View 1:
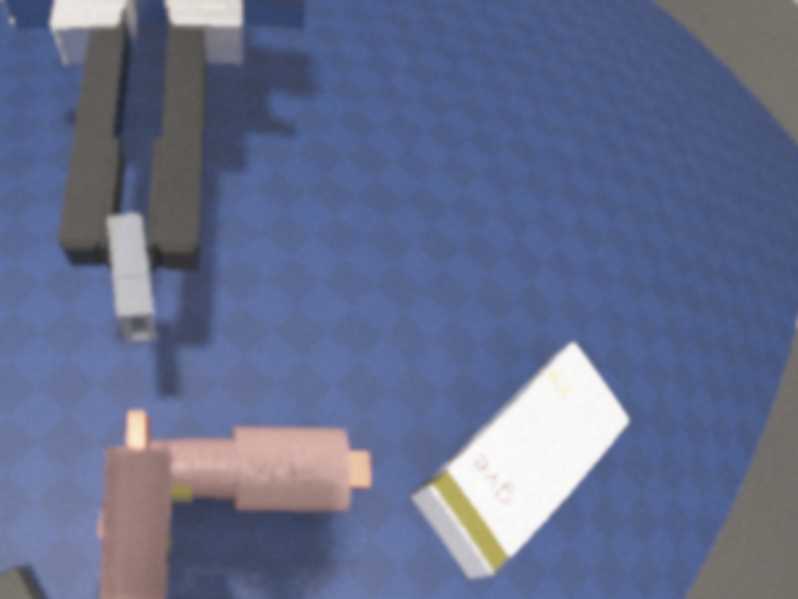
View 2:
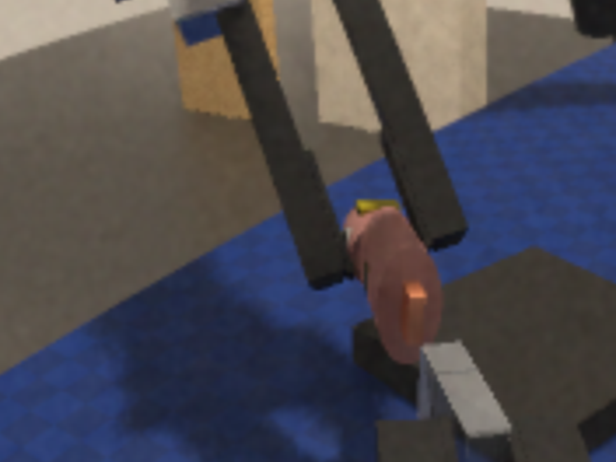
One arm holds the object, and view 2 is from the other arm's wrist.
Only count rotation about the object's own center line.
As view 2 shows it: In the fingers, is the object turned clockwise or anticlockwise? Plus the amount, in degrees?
Clockwise, 18 deg
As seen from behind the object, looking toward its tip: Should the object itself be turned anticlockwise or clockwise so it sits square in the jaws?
Clockwise
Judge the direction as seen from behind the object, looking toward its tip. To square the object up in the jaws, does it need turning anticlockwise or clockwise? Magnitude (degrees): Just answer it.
Clockwise, 18 deg
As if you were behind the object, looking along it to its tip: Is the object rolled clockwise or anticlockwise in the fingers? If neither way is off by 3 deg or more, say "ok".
Anticlockwise
